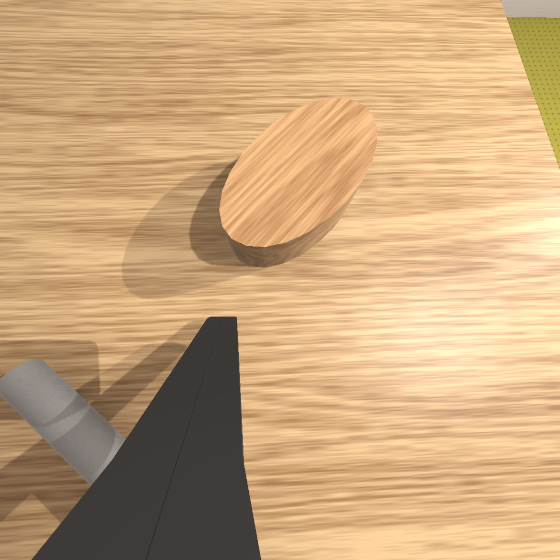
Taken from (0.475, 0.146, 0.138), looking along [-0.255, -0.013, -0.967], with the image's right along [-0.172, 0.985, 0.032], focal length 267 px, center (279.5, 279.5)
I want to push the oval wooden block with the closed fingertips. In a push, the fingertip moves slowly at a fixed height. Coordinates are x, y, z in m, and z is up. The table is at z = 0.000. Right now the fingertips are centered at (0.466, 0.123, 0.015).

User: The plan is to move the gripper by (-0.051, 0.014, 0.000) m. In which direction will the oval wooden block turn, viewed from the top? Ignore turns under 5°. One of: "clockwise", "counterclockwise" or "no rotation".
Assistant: no rotation
